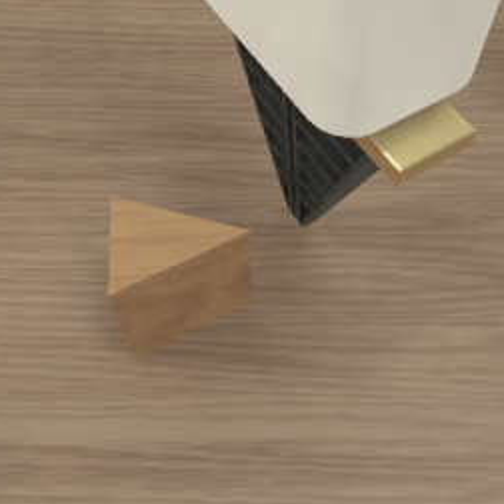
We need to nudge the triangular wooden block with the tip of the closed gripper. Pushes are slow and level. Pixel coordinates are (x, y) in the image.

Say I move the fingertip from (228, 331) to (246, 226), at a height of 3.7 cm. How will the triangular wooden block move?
It slides, and turns counterclockwise by about 25° (seen from above).
